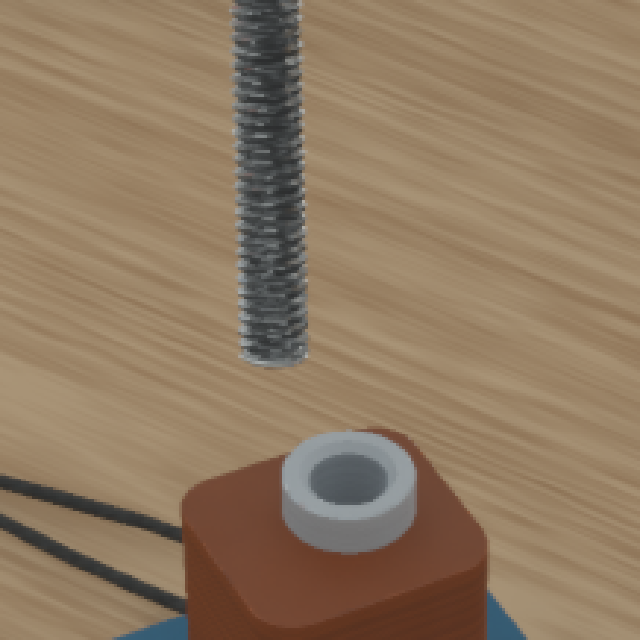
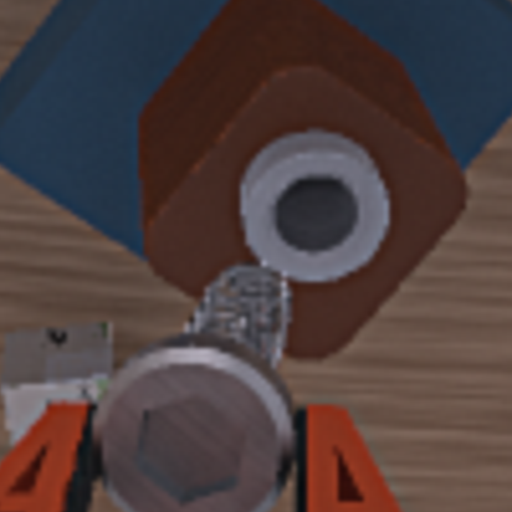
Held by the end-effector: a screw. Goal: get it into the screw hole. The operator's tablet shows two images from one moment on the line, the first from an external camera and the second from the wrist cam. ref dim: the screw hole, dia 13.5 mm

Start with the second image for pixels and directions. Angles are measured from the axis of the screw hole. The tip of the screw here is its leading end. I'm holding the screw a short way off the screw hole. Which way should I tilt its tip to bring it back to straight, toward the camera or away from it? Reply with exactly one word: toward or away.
toward
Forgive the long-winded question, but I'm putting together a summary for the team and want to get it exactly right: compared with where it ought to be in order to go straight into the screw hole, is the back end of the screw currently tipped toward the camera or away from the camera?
Toward
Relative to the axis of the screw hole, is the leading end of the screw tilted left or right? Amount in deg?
5° right
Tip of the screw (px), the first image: [274, 358]
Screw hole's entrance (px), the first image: [348, 472]
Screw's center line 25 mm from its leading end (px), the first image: [270, 212]
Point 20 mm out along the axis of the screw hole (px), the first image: [346, 382]
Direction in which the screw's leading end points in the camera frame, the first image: [-0.03, 0.91, 0.41]
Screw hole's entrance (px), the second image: [317, 219]
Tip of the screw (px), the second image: [250, 302]
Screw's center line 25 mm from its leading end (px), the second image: [235, 338]
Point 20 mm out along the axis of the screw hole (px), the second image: [336, 281]
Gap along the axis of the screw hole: 22 mm
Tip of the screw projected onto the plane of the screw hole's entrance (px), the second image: [237, 231]
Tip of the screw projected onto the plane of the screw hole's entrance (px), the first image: [277, 458]
